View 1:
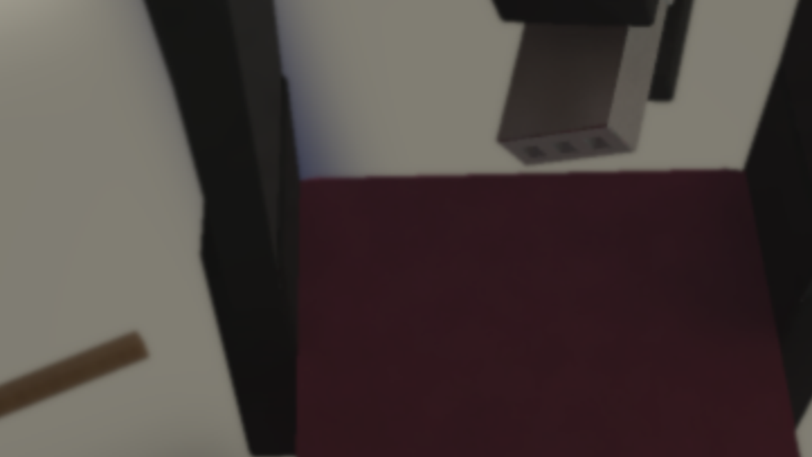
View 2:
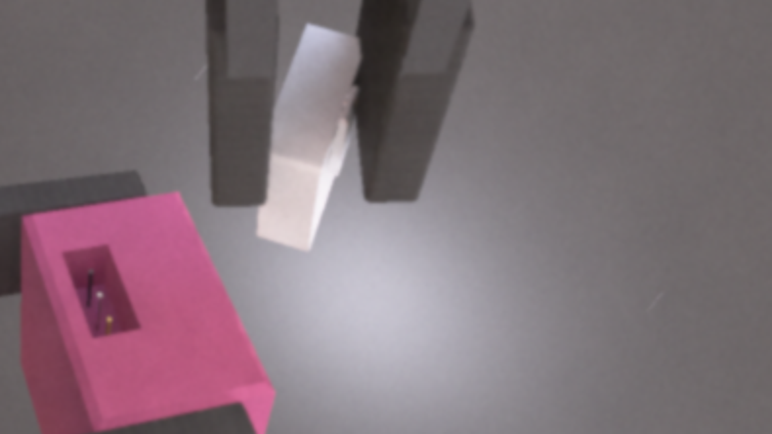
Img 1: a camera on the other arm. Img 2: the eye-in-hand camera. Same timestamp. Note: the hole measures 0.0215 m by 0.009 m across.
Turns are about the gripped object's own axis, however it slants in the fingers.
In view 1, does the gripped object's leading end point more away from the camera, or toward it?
Toward

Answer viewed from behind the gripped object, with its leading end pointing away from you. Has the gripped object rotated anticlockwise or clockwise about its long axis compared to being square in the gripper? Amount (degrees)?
Clockwise, 20.9°

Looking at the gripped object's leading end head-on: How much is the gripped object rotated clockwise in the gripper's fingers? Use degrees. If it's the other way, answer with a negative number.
-20.9
